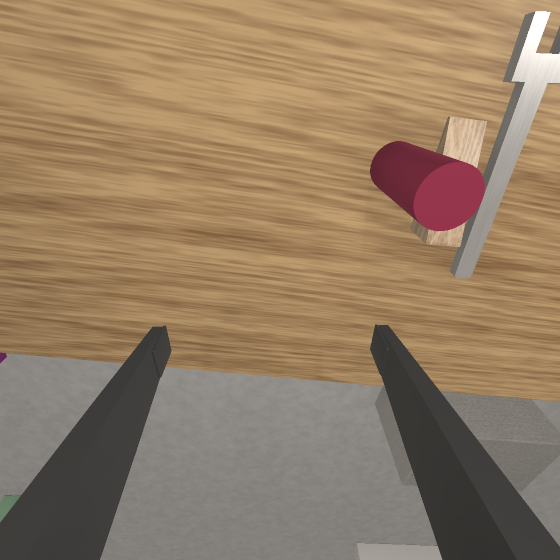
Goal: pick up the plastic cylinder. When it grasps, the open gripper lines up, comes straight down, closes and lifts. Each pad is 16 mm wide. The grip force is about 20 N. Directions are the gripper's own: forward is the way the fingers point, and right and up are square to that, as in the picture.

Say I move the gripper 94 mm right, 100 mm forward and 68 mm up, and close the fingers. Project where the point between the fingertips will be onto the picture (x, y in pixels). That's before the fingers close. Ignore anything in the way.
(414, 153)

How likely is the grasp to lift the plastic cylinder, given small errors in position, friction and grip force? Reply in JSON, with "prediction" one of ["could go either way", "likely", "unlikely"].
{"prediction": "likely"}

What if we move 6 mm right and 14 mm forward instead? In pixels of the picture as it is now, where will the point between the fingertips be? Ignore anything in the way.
(283, 319)

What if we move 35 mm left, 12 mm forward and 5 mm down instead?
(203, 328)
